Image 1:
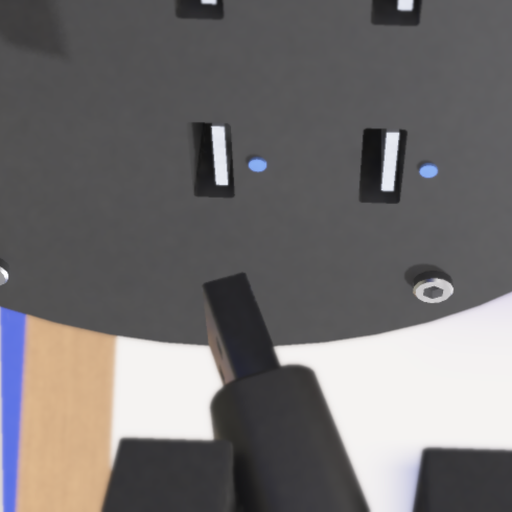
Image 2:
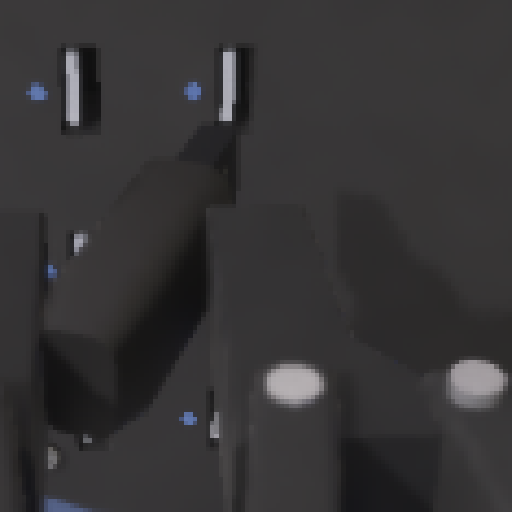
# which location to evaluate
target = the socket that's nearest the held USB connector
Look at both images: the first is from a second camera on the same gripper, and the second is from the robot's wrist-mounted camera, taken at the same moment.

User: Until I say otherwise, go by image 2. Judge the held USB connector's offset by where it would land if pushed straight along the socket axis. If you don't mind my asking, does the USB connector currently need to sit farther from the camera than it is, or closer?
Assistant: farther
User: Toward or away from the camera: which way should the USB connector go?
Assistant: Away from the camera
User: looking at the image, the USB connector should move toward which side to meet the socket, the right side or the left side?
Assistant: the right side
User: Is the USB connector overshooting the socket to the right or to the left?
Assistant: left
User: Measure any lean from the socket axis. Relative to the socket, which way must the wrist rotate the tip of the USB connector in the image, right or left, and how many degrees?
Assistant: Left, 21 degrees
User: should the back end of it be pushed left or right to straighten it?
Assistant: right
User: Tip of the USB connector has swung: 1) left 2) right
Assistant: 2
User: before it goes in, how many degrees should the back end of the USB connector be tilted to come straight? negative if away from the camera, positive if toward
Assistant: -6°
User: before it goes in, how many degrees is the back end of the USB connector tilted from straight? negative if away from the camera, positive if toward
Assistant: +6°
